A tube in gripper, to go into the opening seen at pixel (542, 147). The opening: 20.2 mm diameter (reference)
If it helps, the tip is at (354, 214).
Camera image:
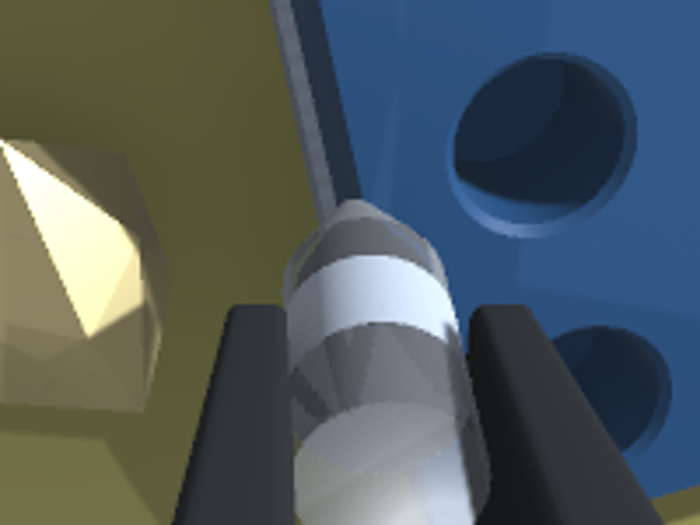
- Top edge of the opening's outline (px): (549, 62)
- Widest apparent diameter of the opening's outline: 181 px
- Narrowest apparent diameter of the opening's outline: 156 px
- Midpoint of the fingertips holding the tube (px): (375, 378)
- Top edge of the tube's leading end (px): (354, 198)
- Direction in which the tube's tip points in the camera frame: [0.00, -0.41, 0.91]
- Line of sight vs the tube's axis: 30°
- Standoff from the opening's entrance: 1 mm
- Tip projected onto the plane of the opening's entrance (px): (353, 212)

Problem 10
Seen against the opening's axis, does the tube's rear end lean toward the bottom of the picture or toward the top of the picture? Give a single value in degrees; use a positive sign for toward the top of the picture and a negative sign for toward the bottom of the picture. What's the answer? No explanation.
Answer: -4

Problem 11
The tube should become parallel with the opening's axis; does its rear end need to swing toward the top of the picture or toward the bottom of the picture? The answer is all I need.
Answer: Up

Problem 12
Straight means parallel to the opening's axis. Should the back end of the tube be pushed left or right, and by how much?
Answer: Right, 9°

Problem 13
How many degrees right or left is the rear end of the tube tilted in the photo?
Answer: 9° left.

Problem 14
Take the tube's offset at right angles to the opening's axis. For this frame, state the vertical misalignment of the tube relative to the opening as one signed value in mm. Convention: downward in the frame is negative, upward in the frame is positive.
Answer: -6 mm

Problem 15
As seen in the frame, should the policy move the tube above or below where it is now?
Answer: Above
